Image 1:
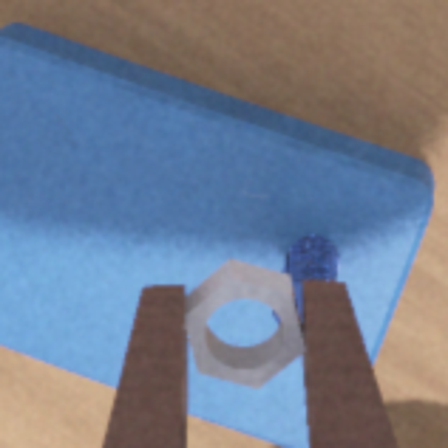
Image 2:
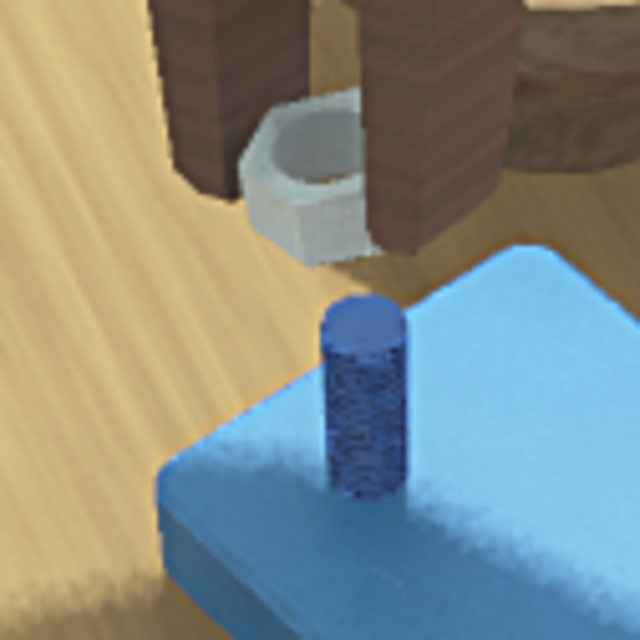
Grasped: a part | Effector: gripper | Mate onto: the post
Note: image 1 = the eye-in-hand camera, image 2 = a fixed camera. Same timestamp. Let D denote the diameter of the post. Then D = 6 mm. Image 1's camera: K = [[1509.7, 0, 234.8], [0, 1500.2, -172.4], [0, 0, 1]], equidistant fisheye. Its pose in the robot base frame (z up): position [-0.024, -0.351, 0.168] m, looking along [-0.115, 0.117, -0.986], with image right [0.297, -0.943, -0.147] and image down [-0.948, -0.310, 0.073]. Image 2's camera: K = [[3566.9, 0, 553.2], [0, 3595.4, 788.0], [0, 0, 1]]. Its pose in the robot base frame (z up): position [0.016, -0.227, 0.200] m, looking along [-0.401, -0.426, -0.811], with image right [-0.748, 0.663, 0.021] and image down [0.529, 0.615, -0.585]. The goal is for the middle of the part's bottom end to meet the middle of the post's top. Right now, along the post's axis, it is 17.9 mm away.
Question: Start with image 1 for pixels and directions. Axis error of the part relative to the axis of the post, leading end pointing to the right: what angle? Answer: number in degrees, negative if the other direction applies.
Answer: -9
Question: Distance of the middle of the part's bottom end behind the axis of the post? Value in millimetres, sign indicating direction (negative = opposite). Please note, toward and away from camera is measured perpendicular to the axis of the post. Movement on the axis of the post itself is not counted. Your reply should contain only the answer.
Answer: -5.8
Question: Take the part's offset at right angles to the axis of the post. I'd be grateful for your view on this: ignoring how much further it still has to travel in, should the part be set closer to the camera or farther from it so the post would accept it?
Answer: farther
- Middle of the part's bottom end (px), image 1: (243, 312)
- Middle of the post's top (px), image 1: (299, 309)
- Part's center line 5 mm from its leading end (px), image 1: (244, 334)
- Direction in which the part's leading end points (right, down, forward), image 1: [-0.01, -0.08, 1.00]
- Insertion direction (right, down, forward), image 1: [0.15, -0.07, 0.99]
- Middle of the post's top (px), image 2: (363, 323)
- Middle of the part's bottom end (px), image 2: (340, 211)
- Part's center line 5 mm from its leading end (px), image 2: (327, 147)
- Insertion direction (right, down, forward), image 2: [-0.02, 0.58, 0.81]
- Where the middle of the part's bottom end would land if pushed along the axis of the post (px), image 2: (347, 409)
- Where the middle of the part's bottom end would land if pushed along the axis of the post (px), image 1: (269, 245)
